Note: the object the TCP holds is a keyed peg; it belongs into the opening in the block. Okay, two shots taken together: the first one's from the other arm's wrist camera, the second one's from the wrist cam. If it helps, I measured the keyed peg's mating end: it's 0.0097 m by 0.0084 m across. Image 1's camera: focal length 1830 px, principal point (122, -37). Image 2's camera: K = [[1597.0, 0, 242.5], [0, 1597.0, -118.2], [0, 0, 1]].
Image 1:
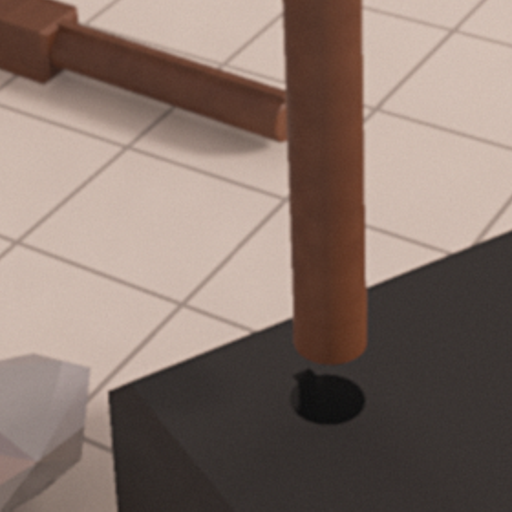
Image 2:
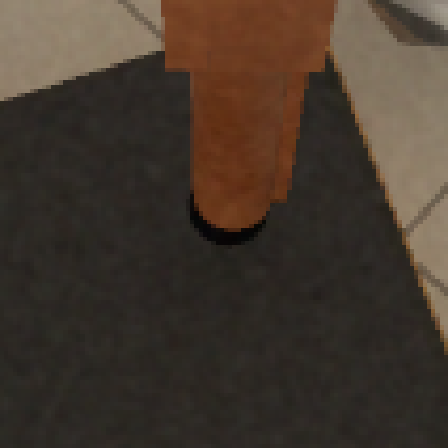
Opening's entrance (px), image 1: (327, 399)
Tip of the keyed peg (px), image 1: (330, 343)
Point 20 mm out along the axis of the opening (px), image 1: (326, 260)
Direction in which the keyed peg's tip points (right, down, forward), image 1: [0.07, 0.89, 0.45]
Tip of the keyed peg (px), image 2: (233, 191)
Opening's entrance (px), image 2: (228, 206)
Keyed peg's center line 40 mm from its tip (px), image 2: (241, 53)
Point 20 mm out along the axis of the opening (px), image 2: (227, 151)
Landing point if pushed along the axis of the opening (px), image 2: (233, 210)
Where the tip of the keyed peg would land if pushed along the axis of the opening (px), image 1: (330, 395)

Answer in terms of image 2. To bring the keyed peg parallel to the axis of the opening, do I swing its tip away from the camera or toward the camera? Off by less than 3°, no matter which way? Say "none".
none

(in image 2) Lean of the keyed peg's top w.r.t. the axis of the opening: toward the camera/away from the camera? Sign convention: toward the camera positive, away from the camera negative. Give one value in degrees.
0

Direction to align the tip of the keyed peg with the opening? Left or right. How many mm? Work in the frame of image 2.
Left, 1 mm

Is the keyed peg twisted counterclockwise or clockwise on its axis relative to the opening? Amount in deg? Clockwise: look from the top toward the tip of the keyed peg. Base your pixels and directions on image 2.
Clockwise, 19°

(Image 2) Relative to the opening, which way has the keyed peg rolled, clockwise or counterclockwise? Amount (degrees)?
Clockwise, 19°

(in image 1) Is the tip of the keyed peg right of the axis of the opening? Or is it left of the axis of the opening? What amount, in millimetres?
0 mm

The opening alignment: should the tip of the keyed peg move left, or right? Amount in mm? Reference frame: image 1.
0 mm
